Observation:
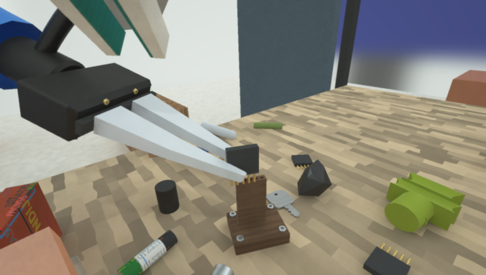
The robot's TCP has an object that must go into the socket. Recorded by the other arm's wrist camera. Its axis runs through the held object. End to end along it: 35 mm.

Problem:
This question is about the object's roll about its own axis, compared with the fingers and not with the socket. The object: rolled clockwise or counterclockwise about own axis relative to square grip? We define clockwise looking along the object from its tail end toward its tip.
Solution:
counterclockwise
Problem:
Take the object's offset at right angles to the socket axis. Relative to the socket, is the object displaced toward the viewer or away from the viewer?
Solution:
Toward the viewer
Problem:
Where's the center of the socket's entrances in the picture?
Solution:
(250, 179)
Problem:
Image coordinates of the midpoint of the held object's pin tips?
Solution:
(243, 183)
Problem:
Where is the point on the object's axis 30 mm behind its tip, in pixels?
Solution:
(242, 152)
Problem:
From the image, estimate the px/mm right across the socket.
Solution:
1.1
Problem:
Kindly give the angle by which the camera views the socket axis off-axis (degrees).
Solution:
55°
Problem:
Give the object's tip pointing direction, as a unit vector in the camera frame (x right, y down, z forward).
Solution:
[0.03, 0.91, 0.42]
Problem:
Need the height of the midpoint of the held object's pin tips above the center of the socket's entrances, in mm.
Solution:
1.0 mm
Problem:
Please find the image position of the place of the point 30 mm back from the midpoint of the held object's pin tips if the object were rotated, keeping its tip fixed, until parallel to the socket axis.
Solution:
(242, 152)
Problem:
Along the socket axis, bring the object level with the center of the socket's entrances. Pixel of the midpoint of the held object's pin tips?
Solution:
(243, 184)
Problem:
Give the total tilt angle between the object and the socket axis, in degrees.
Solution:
0°
